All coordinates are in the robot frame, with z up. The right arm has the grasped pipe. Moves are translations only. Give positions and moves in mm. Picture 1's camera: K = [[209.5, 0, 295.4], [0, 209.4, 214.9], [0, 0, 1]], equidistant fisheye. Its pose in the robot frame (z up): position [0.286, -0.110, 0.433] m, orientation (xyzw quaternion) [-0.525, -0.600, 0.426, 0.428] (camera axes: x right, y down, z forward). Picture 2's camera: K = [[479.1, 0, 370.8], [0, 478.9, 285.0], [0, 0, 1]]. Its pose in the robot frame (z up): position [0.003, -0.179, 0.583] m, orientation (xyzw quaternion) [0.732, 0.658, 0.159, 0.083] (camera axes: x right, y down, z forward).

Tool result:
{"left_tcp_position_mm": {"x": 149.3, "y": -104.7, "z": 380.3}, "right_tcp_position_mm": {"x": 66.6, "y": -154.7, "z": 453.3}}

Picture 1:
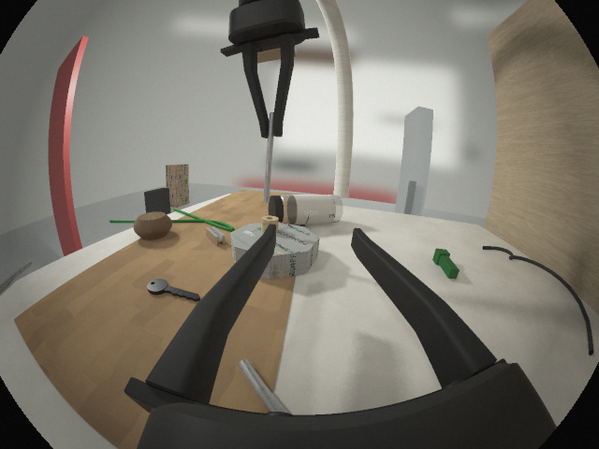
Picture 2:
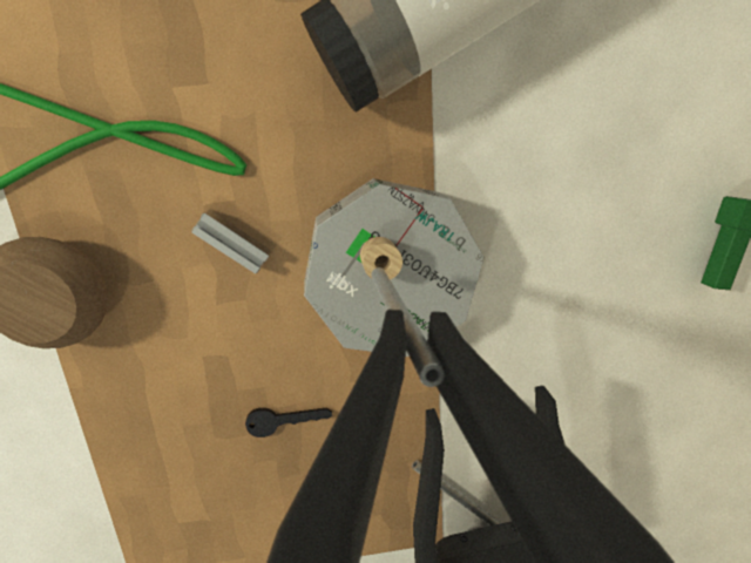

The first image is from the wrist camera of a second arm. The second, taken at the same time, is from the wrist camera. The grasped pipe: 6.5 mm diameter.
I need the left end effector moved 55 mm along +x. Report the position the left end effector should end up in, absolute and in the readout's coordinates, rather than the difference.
{"x": 204.3, "y": -104.7, "z": 380.3}
